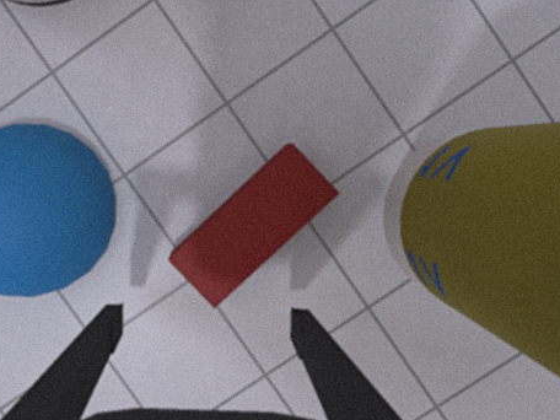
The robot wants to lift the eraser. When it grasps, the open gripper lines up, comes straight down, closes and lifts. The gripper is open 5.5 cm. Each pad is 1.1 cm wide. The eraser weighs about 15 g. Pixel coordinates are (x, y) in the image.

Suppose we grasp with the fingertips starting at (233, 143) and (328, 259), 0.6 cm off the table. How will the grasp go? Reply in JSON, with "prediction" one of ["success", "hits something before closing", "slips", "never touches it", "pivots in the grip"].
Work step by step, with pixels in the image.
Way in: clear.
The fingers overlap it by 0.8 cm from their tips.
Width at the pads: 2.3 cm
Once gripped, the pads press on it head-on.
Weight: about 15 g
Center of mass: (251, 223), 1.4 cm horizontally from the middle of where it's gripped
The pads can hold that.
Answer: {"prediction": "success"}
